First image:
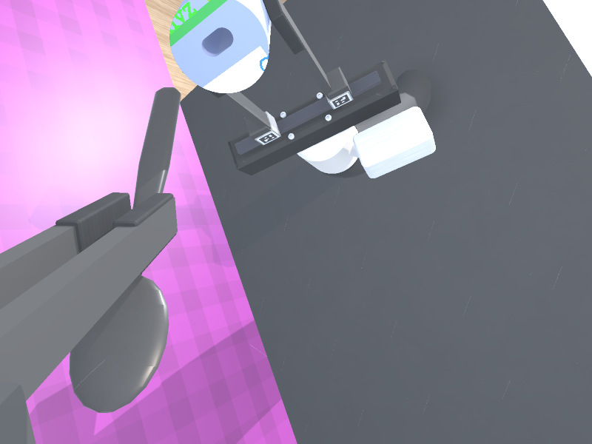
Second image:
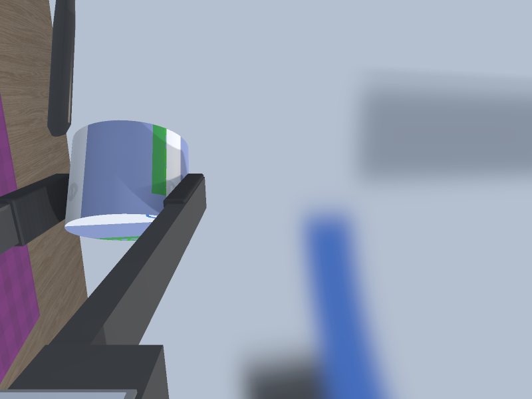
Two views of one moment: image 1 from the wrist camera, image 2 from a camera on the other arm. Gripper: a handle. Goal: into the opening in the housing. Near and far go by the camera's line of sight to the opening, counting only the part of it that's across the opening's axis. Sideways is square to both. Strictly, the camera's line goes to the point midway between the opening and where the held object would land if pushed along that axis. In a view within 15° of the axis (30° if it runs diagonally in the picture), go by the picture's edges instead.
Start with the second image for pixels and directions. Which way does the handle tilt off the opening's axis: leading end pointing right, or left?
Right

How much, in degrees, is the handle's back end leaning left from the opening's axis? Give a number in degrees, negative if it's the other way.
2.0

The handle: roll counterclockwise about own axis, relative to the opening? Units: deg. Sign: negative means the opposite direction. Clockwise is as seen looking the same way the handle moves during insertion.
-35.0

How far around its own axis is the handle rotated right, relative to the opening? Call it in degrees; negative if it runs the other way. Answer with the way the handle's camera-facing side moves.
-35.0

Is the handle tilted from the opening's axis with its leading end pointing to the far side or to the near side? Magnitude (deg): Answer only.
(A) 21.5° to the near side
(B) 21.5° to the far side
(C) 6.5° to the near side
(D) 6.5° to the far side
D

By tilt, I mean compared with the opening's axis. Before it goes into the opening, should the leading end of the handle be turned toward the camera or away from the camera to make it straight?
toward
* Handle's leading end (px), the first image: (169,90)
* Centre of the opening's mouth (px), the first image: (217,42)
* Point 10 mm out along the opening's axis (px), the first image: (214,52)
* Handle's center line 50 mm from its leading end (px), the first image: (155,161)
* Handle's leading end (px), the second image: (58,134)
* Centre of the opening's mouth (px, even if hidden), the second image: (137,150)
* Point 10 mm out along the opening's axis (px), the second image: (138,130)
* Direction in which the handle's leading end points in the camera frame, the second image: [0.06, 0.98, -0.18]
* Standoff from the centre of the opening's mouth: 8 mm
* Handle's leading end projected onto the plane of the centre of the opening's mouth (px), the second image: (56,150)
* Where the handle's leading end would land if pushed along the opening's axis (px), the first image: (172,82)
